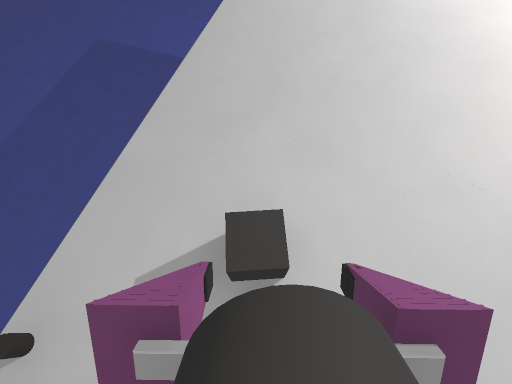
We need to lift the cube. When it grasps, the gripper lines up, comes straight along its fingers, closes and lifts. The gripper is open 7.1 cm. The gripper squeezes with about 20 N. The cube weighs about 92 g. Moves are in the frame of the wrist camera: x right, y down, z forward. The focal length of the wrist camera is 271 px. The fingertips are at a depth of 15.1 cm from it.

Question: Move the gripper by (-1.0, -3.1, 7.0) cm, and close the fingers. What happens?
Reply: It's held firmly, and lifts cleanly.

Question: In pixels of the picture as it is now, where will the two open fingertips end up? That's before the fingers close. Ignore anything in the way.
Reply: (214, 210) and (301, 210)

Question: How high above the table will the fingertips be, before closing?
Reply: 4.6 cm
